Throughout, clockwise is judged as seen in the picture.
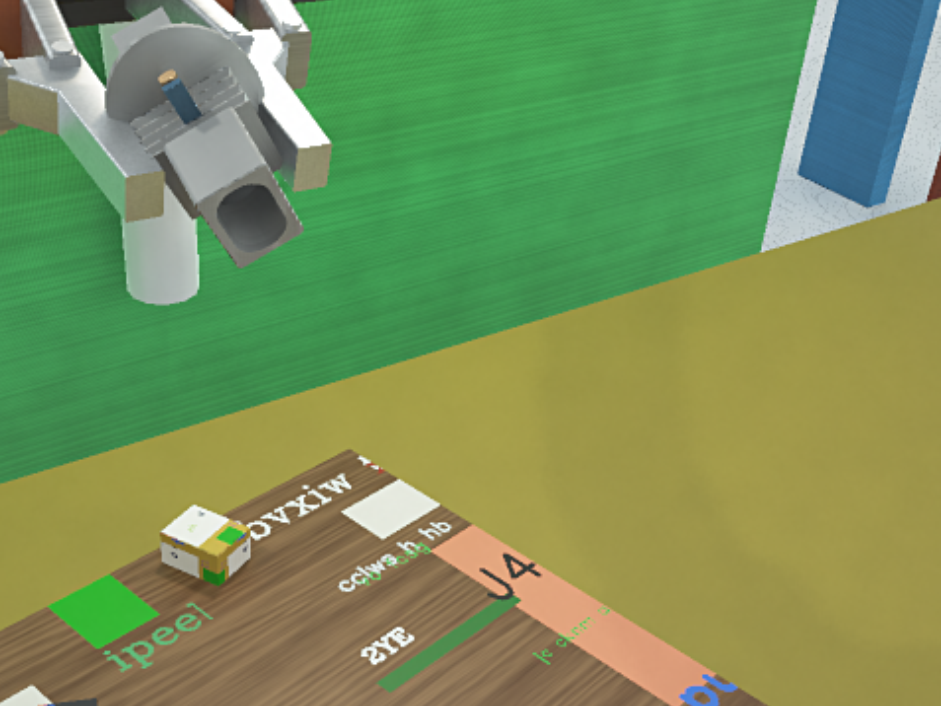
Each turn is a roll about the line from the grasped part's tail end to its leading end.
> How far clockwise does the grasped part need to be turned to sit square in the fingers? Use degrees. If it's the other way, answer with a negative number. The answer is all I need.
30
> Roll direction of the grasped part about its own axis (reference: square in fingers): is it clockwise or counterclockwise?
Counterclockwise
